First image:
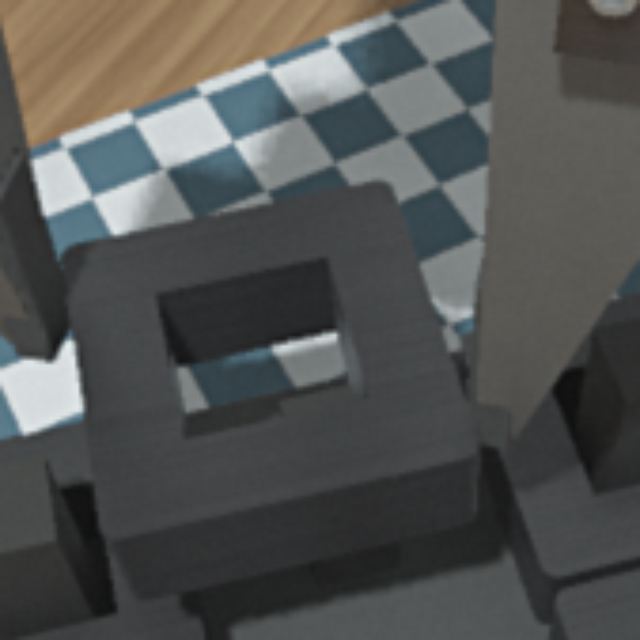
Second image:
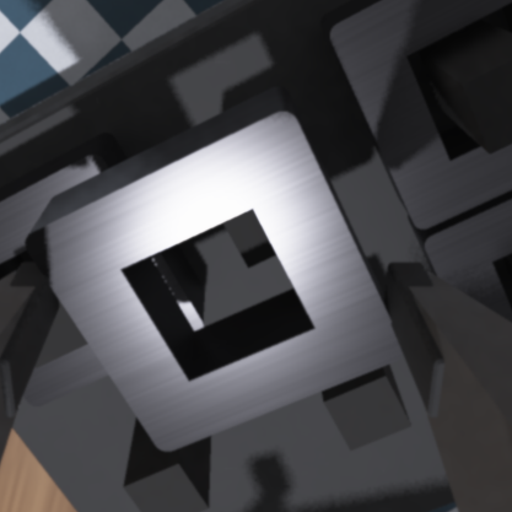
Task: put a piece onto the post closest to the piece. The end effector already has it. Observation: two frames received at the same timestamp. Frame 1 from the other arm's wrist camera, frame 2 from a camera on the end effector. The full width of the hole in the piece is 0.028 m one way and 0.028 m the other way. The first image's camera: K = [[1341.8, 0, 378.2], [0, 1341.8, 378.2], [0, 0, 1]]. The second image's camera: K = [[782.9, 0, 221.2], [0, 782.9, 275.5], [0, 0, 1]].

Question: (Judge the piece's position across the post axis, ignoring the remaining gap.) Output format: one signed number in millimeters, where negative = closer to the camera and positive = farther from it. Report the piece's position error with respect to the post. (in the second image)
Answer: 4
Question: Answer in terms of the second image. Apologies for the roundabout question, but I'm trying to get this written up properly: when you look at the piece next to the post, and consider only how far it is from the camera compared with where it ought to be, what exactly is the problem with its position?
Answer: It's too far from the camera
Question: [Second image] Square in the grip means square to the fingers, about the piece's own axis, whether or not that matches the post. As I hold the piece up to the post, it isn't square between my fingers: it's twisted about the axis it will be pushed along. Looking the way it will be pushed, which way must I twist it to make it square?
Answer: Clockwise
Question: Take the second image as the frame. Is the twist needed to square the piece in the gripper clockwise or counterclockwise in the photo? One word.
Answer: clockwise
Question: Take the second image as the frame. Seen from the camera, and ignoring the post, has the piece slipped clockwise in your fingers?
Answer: No
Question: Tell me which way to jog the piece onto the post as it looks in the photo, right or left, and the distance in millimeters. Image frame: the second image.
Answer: Right, 10 millimeters
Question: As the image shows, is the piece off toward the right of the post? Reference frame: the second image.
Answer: No
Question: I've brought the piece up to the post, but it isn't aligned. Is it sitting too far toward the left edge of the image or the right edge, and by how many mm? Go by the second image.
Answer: The left edge, 10 mm
